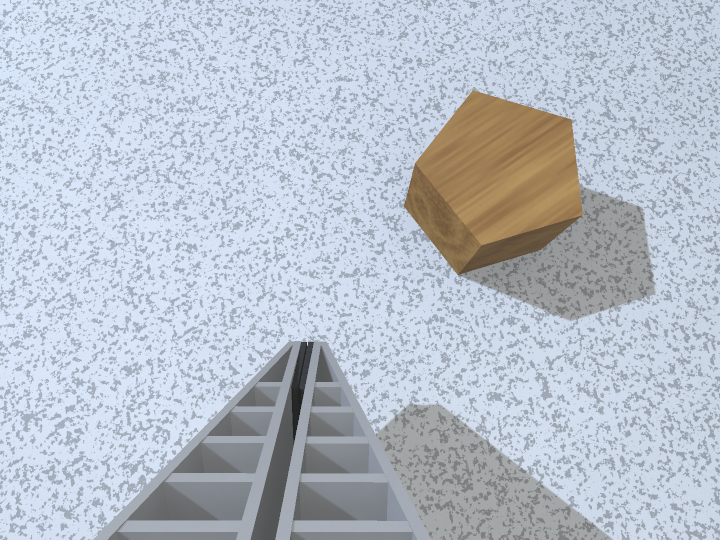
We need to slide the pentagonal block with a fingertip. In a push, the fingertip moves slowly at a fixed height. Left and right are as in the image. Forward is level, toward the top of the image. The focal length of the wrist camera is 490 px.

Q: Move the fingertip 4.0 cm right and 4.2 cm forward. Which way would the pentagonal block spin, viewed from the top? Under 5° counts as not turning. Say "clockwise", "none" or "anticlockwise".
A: none

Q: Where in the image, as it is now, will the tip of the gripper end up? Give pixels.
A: (473, 199)

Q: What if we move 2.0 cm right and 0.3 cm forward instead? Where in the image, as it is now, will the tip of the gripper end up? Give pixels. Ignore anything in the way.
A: (397, 355)
